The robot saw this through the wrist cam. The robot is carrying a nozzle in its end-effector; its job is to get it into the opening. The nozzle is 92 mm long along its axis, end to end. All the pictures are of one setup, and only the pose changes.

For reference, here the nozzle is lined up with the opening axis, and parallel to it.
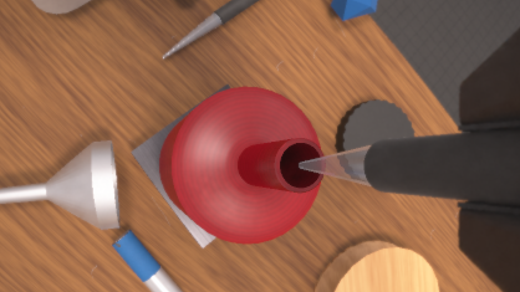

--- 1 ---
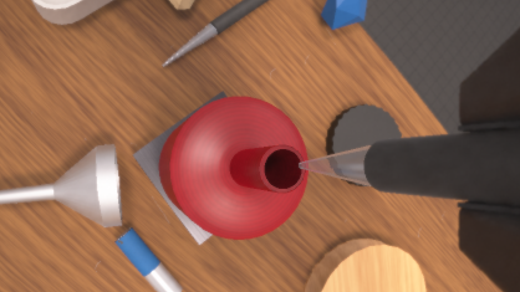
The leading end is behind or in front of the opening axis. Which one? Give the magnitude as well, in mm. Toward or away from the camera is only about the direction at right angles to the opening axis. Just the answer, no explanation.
1.0 mm in front
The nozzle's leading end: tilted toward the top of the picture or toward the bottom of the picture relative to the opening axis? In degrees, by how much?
0.0°
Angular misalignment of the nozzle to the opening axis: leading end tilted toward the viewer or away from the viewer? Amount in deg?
0.0°
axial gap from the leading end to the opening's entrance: 17.2 mm

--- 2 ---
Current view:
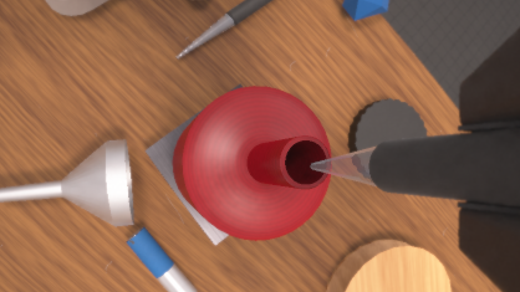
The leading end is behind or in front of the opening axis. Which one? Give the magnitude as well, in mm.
1.3 mm behind
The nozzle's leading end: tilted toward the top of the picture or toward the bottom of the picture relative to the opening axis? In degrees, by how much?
0.2° down
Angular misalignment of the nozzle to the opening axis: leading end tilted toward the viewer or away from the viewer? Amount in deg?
0.7° away
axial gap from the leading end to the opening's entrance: 2.1 mm

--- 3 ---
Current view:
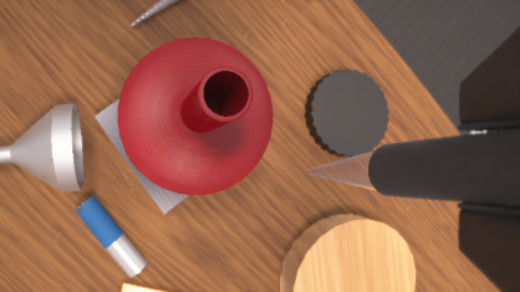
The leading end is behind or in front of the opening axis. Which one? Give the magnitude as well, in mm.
18.1 mm behind
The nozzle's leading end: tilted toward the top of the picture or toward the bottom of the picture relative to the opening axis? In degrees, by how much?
1.9° down
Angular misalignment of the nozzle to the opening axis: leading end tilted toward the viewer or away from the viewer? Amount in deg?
2.2° away
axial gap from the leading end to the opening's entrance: 3.6 mm

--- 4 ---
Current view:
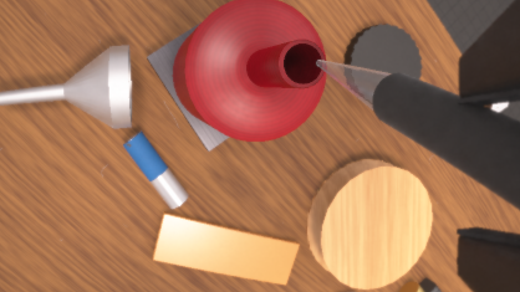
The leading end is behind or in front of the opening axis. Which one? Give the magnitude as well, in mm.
0.9 mm in front
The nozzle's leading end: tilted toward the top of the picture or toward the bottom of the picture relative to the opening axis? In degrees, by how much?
11.0° up
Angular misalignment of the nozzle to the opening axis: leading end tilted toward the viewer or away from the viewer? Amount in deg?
3.7° away
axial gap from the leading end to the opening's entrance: 14.3 mm

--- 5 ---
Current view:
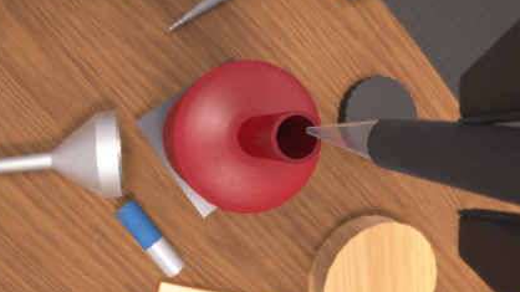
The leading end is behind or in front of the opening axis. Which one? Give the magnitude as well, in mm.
1.7 mm behind
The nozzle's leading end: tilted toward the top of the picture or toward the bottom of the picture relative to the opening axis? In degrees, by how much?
3.7° up
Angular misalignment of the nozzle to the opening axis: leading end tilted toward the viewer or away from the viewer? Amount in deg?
1.0° away
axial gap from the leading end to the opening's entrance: 4.4 mm

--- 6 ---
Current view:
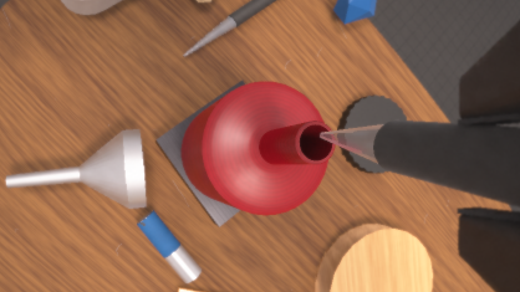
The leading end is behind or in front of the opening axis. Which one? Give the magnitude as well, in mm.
10.1 mm in front
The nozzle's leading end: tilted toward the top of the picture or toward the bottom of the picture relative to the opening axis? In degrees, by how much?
5.5° up
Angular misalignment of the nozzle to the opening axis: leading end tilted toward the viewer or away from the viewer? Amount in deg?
6.7° away
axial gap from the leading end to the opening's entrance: 26.5 mm

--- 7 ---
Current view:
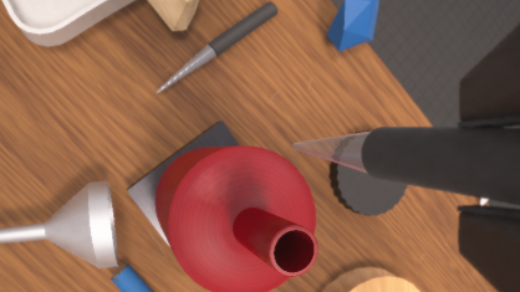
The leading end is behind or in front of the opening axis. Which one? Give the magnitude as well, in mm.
9.5 mm in front
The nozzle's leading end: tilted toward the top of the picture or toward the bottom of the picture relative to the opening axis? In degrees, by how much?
1.9° up
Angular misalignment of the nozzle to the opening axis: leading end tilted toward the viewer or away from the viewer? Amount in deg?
1.5° toward
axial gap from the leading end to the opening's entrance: 2.7 mm
